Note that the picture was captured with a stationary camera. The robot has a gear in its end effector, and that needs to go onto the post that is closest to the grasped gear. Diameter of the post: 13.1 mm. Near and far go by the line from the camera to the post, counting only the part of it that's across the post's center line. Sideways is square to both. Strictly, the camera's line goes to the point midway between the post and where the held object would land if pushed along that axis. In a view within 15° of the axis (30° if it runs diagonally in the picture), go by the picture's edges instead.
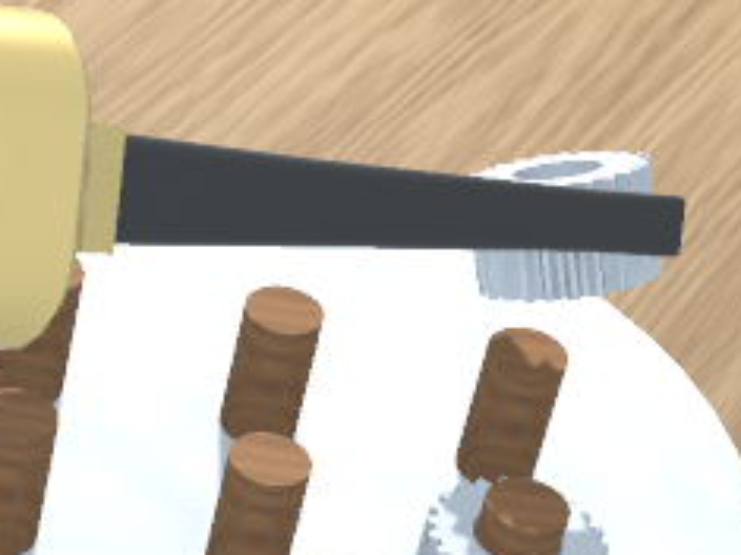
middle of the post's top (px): (528, 351)
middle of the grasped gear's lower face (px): (569, 280)
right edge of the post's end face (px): (567, 362)
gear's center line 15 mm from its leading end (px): (559, 189)
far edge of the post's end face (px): (534, 329)
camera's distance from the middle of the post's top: 58.3 cm
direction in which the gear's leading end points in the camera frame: [0.17, 0.96, 0.22]
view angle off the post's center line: 54.5 deg
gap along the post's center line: 18 mm
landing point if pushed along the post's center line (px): (543, 367)
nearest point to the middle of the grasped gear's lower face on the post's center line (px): (553, 265)
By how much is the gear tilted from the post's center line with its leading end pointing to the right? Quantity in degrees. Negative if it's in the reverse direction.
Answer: 21.5
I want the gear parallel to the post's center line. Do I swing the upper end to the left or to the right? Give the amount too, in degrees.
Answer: right, 21.5 deg
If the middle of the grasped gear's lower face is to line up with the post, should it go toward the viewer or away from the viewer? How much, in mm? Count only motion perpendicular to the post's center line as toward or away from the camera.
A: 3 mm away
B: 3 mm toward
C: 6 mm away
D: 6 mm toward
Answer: A
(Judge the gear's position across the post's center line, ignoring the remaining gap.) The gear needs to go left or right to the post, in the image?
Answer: Left
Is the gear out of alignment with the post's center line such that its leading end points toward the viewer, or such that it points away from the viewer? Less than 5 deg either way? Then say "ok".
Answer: toward
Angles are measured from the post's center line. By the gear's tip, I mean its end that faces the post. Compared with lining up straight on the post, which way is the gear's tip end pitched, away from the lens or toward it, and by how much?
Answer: Toward the lens, 20.9°
